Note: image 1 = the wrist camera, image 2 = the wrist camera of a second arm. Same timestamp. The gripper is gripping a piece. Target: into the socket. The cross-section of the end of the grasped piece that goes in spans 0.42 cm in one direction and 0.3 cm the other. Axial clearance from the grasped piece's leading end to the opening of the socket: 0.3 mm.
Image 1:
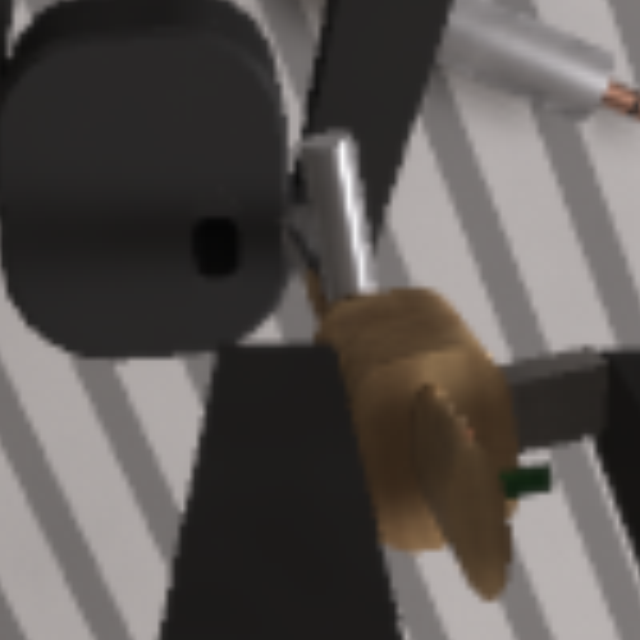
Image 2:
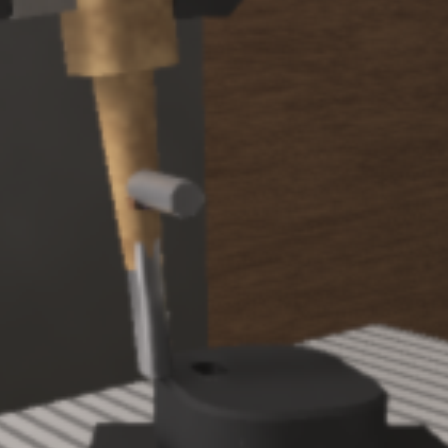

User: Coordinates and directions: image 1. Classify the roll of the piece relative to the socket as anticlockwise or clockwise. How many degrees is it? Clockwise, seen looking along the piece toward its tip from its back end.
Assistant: Can't tell exactly from this view: somewhere between 10 deg clockwise and 18 deg anticlockwise. I'd look again from closer, or from another side.

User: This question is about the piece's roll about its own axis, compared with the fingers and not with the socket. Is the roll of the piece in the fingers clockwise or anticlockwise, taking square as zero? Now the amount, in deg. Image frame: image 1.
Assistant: Hard to tell from this view: probably between 3 deg anticlockwise and 32 deg anticlockwise. I'd look again from closer, or from another side.

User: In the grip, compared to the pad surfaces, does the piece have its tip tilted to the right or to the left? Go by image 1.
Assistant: left

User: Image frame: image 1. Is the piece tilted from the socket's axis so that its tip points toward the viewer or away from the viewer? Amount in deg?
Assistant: 0 deg

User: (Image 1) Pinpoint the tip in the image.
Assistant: (300,232)

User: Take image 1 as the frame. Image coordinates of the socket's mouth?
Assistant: (216,247)

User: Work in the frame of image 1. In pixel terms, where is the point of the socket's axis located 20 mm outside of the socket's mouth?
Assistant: (221,339)

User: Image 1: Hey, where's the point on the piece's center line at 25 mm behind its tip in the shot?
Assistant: (368,341)

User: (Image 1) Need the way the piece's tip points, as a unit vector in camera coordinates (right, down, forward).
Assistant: [-0.10, -0.32, 0.94]

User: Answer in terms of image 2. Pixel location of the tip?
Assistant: (156,372)

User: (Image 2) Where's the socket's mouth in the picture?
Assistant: (209,368)

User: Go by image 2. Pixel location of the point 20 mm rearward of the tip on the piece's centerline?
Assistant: (136,193)

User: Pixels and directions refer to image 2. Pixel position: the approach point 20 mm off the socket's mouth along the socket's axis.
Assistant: (213,190)

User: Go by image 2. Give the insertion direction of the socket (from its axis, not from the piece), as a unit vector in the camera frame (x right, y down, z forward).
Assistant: [0.01, 0.94, 0.34]

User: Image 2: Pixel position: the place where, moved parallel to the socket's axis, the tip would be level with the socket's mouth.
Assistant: (156,374)

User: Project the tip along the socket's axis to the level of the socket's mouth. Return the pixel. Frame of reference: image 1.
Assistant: (300,230)

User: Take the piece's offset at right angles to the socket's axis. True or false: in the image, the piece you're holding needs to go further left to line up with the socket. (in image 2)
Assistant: False

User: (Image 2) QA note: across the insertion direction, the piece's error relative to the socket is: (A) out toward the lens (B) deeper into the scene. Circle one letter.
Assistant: A

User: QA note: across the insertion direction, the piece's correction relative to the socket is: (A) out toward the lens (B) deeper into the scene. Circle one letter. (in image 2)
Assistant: B
